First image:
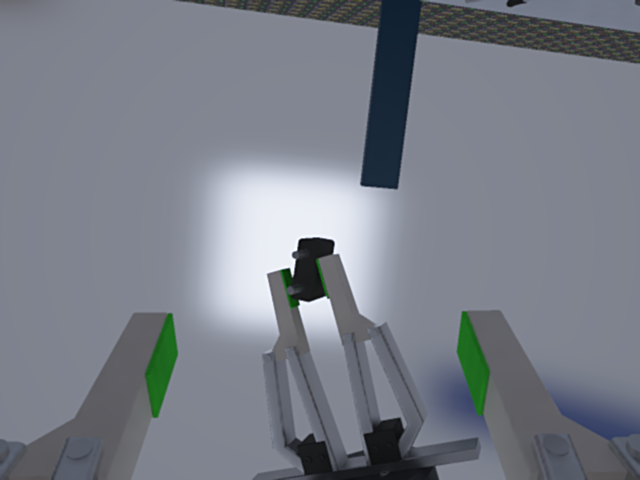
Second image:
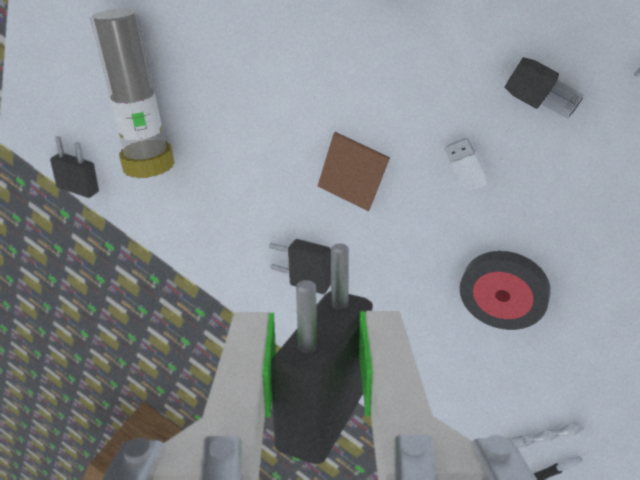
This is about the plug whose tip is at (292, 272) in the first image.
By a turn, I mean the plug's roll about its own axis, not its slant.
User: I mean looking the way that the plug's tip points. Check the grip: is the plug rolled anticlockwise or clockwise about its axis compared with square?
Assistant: Anticlockwise
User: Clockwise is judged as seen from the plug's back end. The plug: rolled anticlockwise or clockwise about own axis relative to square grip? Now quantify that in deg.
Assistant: 25° anticlockwise
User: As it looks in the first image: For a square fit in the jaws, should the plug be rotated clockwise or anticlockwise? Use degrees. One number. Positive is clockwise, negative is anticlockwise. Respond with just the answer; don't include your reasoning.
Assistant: -25
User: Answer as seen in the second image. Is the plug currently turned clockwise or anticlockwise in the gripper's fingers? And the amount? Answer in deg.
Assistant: 25° clockwise
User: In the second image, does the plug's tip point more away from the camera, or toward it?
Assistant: Toward
